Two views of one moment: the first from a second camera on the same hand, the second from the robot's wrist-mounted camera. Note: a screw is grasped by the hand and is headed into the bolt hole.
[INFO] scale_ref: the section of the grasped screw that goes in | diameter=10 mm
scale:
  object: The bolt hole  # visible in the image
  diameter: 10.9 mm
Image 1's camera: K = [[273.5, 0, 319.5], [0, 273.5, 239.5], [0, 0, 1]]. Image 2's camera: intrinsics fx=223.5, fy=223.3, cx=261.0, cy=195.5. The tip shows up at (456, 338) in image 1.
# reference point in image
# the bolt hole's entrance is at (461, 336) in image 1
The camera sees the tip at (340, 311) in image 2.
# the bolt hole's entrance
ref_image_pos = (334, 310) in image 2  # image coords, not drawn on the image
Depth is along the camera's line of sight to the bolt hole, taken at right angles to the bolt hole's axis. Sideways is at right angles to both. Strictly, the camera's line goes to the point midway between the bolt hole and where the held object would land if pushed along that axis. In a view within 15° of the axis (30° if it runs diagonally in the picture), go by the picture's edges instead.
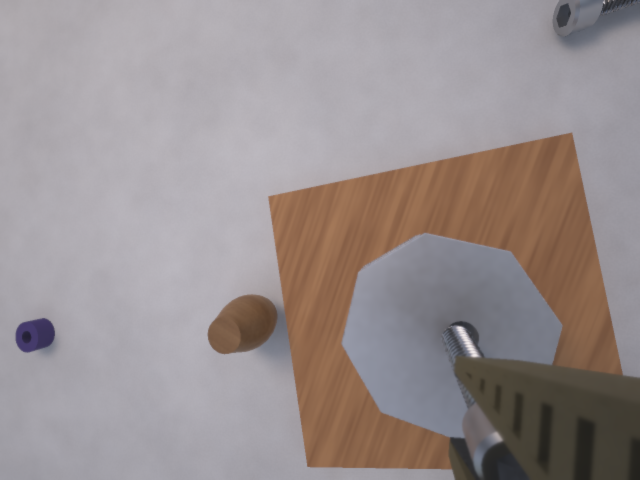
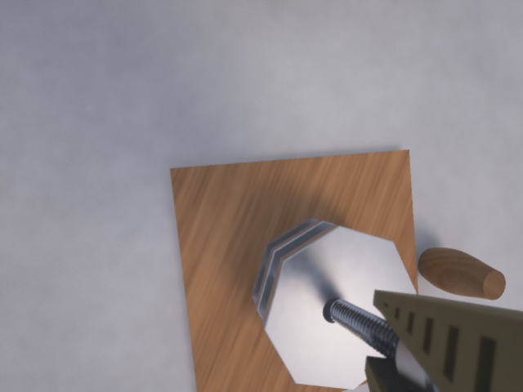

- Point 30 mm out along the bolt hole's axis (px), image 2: (388, 365)
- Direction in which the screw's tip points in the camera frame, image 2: [-0.23, 0.17, 0.96]
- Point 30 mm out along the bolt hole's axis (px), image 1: (498, 377)
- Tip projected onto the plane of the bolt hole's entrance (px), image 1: (455, 337)
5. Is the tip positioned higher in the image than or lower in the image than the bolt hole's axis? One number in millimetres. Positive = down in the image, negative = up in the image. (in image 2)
-1.6
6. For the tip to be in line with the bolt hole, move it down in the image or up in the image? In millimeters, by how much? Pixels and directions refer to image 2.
Down, 1.6 mm
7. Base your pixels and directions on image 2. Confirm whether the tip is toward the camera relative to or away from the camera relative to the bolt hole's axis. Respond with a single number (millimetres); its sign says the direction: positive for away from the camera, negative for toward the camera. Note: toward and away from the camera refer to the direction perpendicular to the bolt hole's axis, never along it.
+1.4
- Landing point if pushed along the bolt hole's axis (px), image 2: (338, 309)
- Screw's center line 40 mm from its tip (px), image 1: (506, 440)
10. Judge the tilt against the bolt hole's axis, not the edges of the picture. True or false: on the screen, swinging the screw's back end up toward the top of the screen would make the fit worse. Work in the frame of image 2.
True
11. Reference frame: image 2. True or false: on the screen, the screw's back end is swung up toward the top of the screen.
True
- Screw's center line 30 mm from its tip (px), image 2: (397, 344)
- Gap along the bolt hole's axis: 1.0 mm
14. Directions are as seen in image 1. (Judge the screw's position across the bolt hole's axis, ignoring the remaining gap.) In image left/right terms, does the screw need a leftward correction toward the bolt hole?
No
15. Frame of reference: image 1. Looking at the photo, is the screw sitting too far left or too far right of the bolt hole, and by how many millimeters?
Too far left, 2.1 mm
